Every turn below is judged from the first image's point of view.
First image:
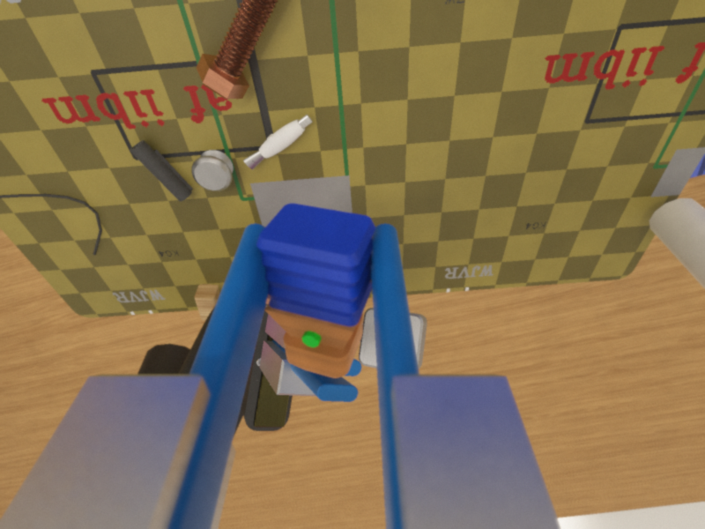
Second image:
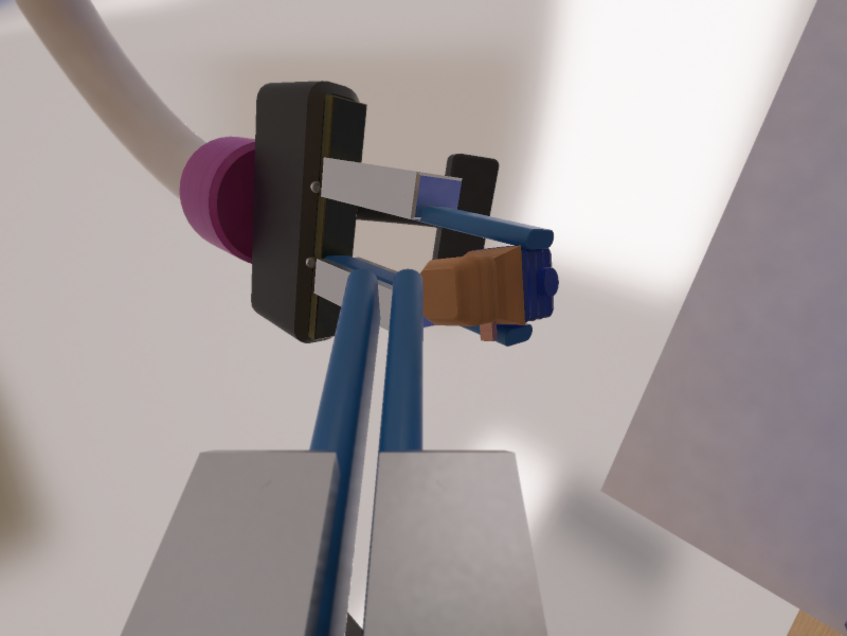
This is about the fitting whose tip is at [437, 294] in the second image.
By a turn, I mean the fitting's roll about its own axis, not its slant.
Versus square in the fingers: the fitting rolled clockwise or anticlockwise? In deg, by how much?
17.5 degrees clockwise
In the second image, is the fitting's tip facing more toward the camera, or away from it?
toward
